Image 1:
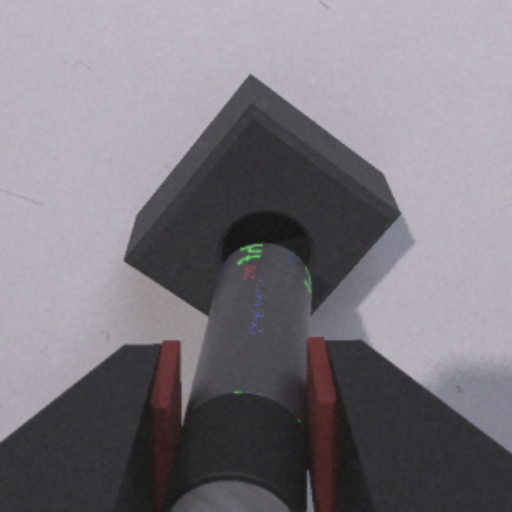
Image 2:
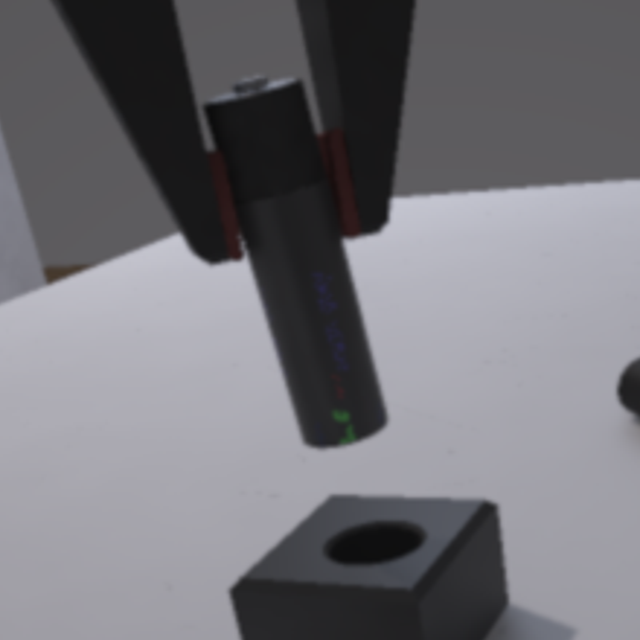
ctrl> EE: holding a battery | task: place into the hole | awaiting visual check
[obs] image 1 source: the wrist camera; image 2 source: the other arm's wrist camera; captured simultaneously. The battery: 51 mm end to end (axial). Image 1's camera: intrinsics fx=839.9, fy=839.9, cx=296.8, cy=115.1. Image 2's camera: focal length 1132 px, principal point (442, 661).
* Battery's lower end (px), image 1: (264, 284)
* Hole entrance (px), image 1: (266, 256)
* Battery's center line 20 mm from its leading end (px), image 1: (254, 358)
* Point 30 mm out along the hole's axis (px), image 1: (272, 354)
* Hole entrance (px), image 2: (374, 542)
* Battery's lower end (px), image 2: (346, 431)
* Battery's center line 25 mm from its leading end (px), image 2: (302, 274)
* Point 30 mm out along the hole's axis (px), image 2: (343, 362)
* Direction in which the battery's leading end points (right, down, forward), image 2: [0.22, 0.83, 0.51]
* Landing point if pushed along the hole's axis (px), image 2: (364, 533)
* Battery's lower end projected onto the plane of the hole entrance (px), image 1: (262, 234)
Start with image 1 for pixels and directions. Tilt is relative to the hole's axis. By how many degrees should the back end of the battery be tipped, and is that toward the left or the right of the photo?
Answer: 5.0°, toward the right.
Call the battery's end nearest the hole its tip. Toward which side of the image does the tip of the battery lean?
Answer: Right
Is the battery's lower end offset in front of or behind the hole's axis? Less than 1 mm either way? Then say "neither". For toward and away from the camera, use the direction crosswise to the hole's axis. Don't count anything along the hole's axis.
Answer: In front
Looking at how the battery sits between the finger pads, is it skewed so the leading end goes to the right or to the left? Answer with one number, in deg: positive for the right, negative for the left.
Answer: 5.1
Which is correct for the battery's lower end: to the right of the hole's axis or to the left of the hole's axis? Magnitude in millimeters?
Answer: 0.5 mm left
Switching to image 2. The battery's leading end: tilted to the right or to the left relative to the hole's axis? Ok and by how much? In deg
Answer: 5.1° right
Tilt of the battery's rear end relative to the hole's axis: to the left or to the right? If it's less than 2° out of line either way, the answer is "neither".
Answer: Left
